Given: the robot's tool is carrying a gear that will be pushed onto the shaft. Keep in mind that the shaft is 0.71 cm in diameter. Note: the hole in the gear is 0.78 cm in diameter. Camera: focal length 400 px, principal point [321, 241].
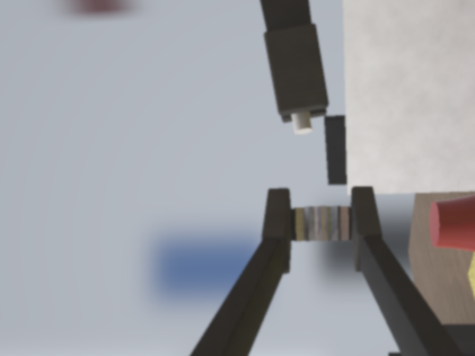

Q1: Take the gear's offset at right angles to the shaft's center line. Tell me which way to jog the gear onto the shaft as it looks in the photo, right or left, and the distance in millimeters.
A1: Left, 1.4 millimeters
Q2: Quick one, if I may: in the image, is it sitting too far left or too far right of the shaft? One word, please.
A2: right
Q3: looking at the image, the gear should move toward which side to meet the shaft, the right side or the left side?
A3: the left side
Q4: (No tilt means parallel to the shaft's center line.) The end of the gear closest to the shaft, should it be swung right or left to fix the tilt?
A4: It should be swung left.
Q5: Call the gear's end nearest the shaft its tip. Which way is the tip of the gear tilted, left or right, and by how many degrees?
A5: Right, 9 degrees
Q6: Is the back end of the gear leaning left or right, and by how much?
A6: Left, 9°
